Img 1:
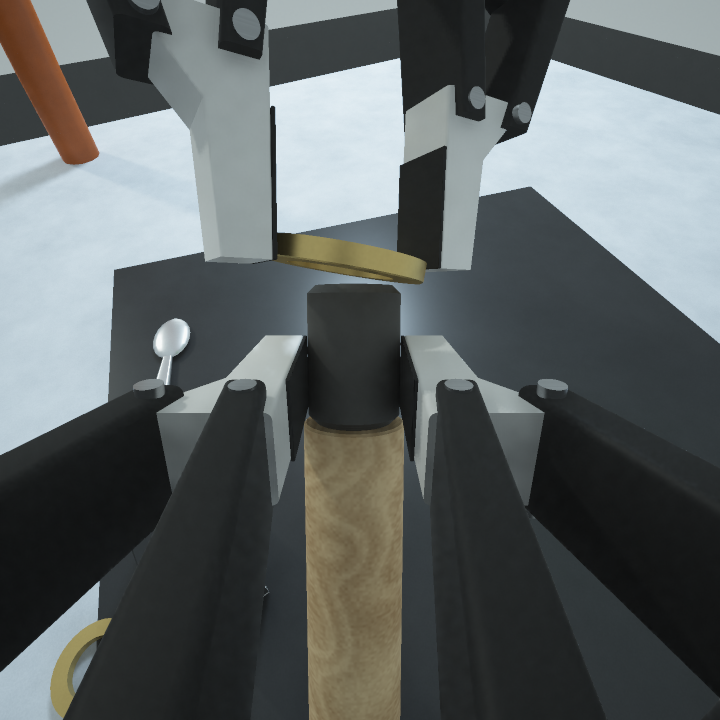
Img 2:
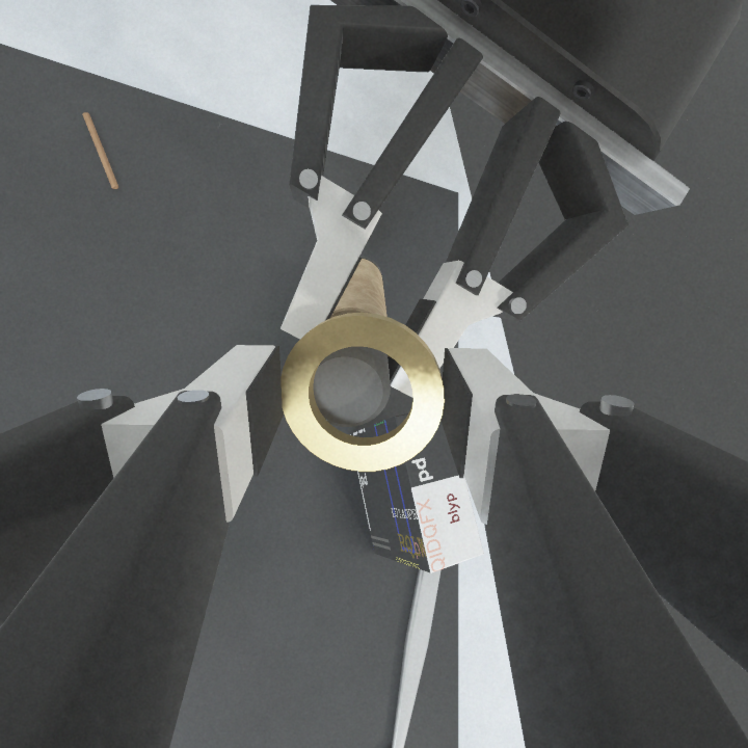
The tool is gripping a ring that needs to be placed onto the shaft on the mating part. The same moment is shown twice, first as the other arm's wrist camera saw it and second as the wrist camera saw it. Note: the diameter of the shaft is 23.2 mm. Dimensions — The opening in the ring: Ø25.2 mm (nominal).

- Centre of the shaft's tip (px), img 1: (353, 285)
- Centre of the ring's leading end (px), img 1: (340, 270)
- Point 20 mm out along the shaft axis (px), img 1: (353, 201)
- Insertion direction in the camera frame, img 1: [0.00, 0.99, 0.13]
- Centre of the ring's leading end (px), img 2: (363, 391)
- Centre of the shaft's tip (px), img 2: (345, 391)
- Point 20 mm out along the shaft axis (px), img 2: (340, 432)
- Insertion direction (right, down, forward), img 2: [-0.01, -0.40, 0.92]
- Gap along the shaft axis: 3.3 mm
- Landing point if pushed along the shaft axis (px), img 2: (363, 385)
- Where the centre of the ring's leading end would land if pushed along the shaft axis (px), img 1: (340, 284)

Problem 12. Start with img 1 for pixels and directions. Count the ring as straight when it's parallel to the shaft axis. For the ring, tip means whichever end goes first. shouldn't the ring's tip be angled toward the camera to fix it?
yes

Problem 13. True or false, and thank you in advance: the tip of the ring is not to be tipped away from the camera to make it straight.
True

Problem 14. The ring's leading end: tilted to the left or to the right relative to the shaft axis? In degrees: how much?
9.3° left

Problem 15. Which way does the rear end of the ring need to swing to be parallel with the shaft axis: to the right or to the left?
Left

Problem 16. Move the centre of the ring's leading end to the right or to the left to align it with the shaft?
Right

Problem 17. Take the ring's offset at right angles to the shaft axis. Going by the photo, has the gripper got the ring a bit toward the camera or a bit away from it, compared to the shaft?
A bit toward the camera, 3.6 mm.

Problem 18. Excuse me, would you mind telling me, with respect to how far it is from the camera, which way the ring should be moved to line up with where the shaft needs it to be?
Farther from the camera

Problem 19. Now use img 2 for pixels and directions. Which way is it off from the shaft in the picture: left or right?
Right

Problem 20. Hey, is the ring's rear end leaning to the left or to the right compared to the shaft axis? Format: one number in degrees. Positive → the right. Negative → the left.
-8.0
